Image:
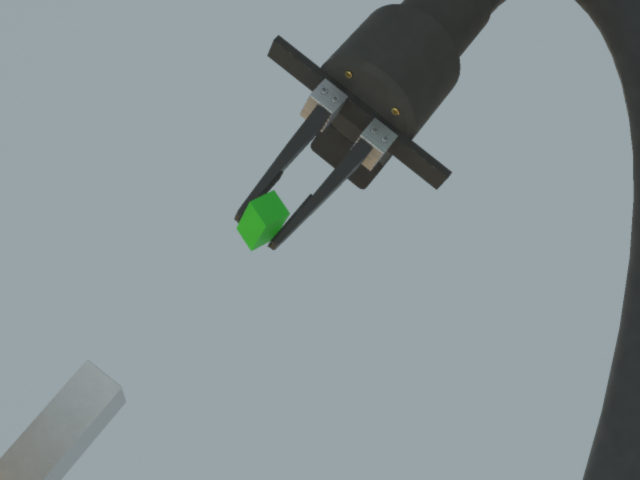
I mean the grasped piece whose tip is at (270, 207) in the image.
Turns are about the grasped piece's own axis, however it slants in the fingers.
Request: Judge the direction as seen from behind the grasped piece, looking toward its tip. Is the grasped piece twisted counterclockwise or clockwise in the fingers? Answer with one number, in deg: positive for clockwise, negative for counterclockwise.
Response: -20
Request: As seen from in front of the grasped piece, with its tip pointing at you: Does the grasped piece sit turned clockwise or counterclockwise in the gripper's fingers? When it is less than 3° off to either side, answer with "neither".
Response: clockwise
